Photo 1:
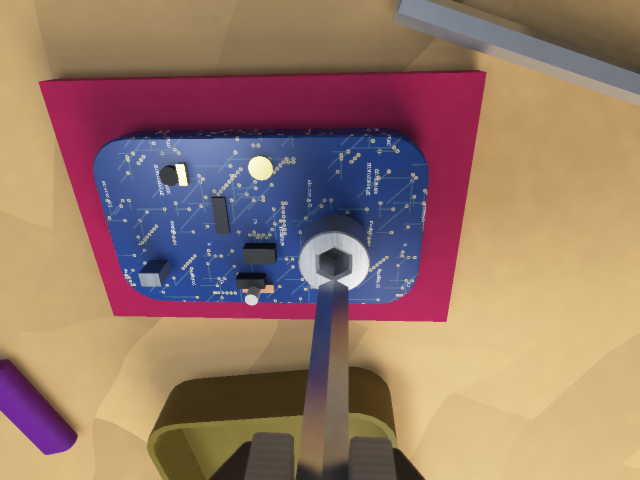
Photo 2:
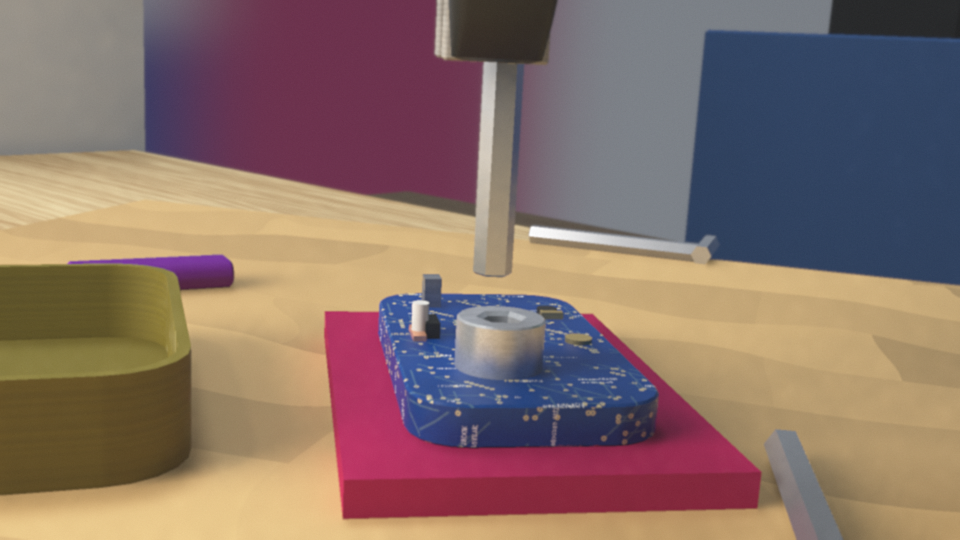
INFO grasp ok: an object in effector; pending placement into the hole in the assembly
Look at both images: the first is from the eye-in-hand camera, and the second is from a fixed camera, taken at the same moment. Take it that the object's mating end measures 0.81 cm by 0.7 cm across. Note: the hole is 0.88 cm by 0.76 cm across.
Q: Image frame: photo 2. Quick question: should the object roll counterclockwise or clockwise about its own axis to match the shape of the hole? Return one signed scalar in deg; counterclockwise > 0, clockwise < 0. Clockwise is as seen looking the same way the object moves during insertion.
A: 2

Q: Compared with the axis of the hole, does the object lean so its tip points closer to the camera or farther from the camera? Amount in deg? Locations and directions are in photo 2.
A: Closer, 1 deg

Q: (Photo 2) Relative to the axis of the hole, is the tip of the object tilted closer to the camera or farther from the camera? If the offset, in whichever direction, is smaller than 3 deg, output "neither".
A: neither

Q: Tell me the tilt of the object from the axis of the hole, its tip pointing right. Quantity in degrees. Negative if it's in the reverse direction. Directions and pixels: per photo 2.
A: 0

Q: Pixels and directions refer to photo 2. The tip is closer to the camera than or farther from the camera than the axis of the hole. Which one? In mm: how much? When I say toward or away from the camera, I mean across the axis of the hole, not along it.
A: Closer, 1 mm
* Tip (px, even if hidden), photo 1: (333, 292)
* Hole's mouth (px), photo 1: (333, 264)
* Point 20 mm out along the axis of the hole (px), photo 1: (332, 313)
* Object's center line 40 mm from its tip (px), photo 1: (324, 448)
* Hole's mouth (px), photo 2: (501, 316)
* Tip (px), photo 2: (492, 274)
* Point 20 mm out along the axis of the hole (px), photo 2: (507, 221)
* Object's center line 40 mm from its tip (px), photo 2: (503, 75)
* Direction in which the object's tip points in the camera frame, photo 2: [-0.05, 0.98, 0.19]
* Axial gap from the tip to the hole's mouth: 9 mm
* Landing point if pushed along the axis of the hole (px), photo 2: (489, 316)
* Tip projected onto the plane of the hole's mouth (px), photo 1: (334, 272)

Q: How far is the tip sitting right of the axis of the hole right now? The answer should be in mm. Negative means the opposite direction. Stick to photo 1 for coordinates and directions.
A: 0

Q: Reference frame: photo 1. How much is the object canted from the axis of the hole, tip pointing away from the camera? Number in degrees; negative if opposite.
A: 0
